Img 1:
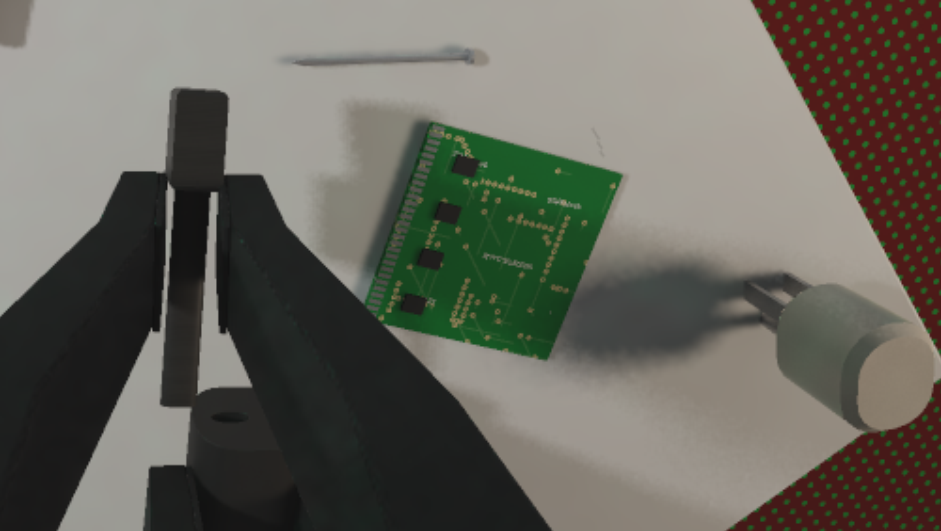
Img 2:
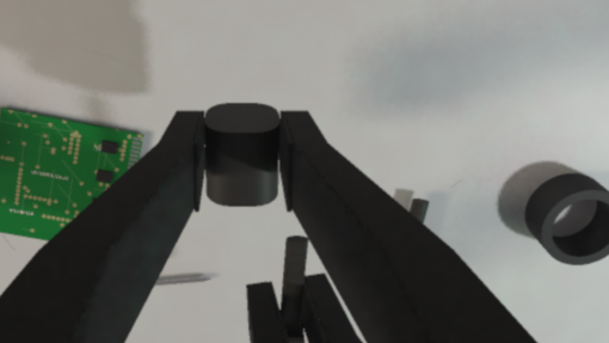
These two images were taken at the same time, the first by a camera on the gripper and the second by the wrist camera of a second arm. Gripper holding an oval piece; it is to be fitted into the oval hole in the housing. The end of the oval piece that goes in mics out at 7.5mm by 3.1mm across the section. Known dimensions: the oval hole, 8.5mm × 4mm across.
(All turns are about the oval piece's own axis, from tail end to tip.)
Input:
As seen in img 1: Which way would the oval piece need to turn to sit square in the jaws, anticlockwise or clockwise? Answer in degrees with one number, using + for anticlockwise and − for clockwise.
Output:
-8
